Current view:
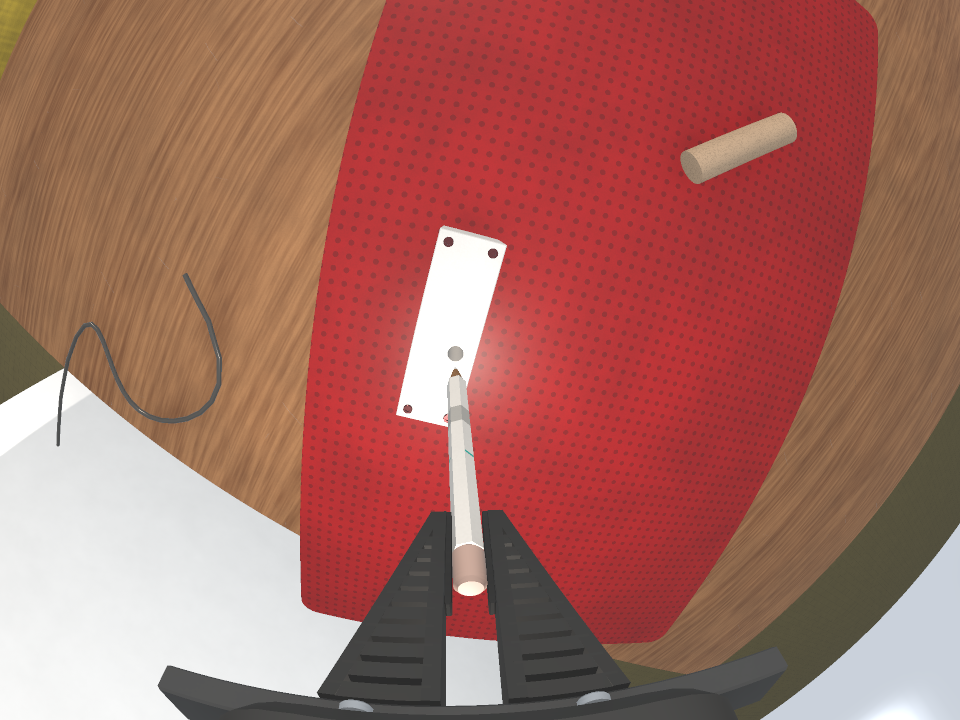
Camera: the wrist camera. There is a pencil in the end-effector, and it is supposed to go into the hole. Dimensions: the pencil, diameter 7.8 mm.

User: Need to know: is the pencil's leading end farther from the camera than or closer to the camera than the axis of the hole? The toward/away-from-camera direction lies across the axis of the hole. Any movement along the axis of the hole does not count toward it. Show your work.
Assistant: Leading end at [455, 367], hole at [455, 353]
Gap along the axis ≈ 33.5 mm
Pushed straight in, it lands at [455, 344]
Its miss has a component of 9.1 px closer to the camera
Scale that way ≈ 1.91 px/mm
Offset = 9.1 / 1.91 = 4.8 mm
Final answer: Closer
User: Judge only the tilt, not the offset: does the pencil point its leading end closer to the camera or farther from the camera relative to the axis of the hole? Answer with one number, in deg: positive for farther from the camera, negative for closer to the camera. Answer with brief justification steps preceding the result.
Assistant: Leading end at [455, 367]
50 mm back along its center line: [459, 434]
If it were straight, that would be at [454, 420]
The difference has a component of 14.6 px farther from the camera
At about 2.73 px/mm, that's 14.6 / 2.73 = 5.3 mm
Its rear end leans asin(5.3 / 50) = 6° that way, so its leading end points closer to the camera
Final answer: -6
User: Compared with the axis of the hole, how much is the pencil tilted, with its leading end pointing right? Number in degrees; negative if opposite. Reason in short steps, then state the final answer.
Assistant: Leading end at [455, 367]
50 mm back along its center line: [459, 434]
If it were straight, that would be at [454, 420]
The difference has a component of 5.6 px right
At about 3.09 px/mm, that's 5.6 / 3.09 = 1.8 mm
Its rear end leans asin(1.8 / 50) = 2° that way, so its leading end points left
Final answer: -2
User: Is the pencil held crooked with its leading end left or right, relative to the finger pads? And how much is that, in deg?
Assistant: Left, 2°
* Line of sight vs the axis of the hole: 18°
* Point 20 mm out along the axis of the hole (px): [455, 367]
